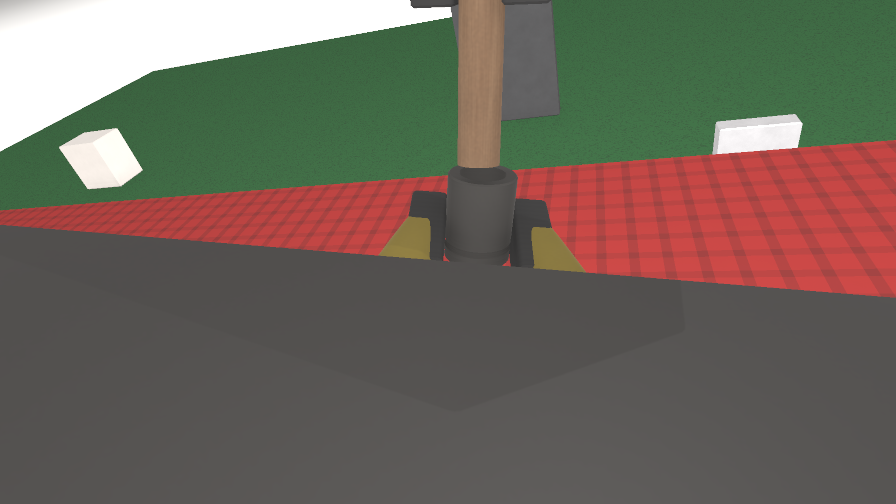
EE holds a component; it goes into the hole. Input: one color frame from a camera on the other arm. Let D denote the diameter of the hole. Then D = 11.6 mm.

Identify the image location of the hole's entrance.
[482, 173]
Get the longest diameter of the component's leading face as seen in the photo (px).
42
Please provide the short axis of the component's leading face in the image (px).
7
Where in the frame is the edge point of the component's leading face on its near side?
[477, 168]
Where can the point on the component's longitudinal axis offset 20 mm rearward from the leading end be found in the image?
[480, 71]
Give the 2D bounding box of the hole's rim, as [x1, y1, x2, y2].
[459, 165, 506, 181]
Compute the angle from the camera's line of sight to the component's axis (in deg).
79.9
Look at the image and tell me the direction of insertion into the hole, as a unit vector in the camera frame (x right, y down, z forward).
[-0.03, 0.88, 0.47]
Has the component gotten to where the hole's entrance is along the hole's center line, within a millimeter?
no
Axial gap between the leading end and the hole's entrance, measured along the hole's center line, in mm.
4 mm
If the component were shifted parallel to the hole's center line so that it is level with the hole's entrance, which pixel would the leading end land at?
[477, 182]
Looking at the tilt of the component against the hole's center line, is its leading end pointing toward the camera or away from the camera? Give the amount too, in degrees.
7.6 deg toward
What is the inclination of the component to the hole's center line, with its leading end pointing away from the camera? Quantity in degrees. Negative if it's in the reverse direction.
-7.6
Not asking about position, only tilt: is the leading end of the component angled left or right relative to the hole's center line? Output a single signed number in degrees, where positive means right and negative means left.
3.2
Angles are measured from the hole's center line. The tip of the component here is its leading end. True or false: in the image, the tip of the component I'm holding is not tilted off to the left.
True
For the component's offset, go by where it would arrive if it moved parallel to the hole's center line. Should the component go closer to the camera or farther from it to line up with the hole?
Farther
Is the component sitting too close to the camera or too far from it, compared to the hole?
Too close
